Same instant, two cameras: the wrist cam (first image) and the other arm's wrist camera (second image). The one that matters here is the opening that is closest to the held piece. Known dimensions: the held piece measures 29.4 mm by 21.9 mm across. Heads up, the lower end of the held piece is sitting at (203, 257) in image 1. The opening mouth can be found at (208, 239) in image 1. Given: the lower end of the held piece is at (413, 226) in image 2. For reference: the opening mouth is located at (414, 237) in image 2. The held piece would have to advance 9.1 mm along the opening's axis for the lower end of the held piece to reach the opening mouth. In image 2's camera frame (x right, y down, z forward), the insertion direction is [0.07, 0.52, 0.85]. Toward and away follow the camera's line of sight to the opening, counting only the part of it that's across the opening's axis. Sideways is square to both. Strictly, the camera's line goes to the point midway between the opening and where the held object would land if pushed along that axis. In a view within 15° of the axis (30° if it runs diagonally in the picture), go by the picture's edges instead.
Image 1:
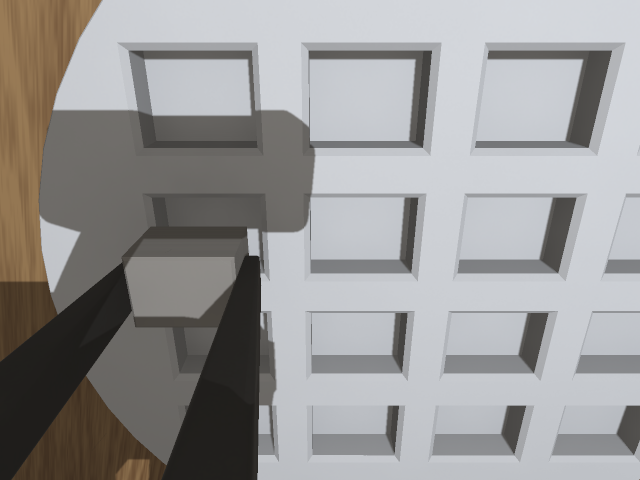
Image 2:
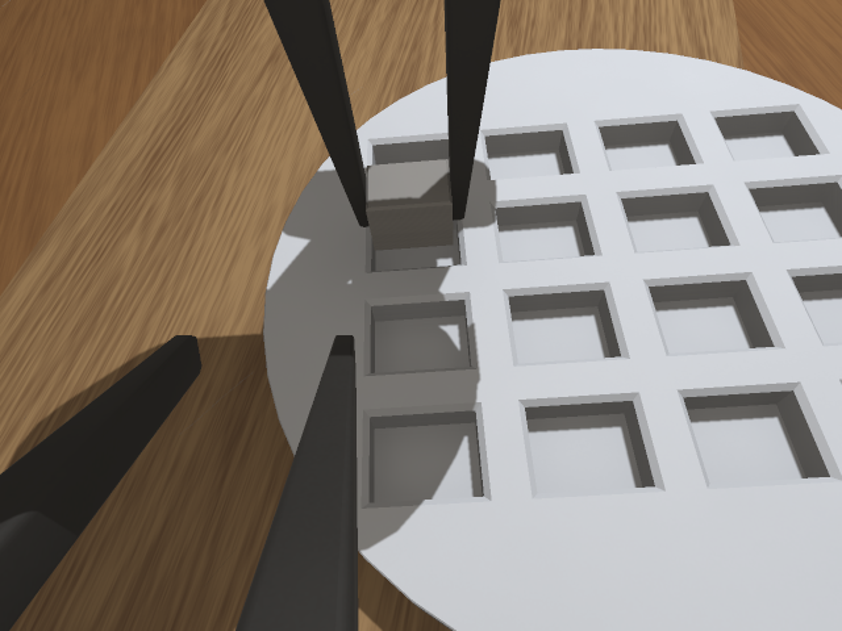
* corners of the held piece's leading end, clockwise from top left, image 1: (154, 228), (244, 228), (248, 285), (163, 285)
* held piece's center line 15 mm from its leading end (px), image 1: (190, 280)
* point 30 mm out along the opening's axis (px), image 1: (183, 283)
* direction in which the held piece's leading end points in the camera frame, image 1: [0.00, -0.40, 0.92]
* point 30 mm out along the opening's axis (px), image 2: (408, 182)
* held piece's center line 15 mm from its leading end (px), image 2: (409, 199)
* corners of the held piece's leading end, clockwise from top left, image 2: (377, 209), (447, 204), (451, 244), (377, 250)
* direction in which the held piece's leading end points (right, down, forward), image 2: [0.07, 0.52, 0.85]
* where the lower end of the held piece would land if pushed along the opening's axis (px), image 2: (415, 241)
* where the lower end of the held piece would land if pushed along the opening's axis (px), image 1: (209, 245)
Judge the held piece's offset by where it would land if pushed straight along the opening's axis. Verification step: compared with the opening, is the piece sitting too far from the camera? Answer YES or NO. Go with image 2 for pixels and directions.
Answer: NO
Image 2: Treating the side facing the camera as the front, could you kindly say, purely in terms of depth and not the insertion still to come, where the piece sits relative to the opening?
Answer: In front of it
